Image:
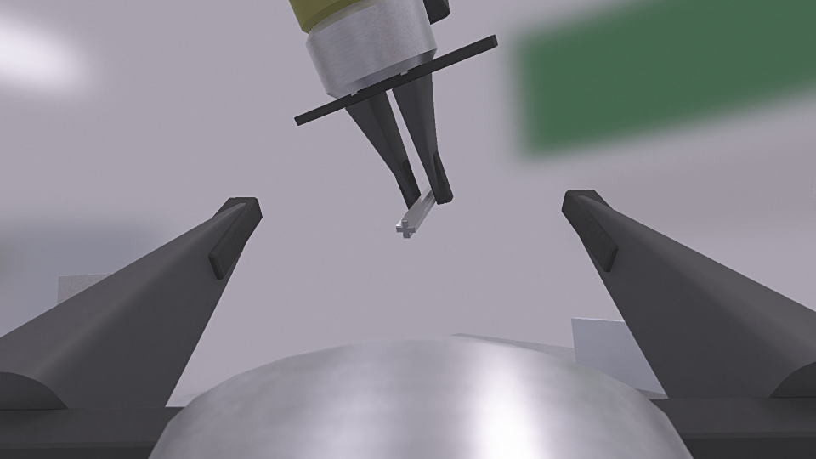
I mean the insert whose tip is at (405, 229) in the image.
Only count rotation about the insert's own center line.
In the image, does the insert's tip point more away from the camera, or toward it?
toward

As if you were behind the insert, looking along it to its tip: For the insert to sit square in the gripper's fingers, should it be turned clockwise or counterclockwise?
clockwise

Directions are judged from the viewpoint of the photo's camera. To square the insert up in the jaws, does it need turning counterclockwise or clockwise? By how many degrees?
counterclockwise, 14°

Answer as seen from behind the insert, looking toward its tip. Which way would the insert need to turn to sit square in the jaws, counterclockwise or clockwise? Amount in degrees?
clockwise, 14°

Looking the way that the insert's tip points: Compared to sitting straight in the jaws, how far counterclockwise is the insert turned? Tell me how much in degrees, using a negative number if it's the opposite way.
14
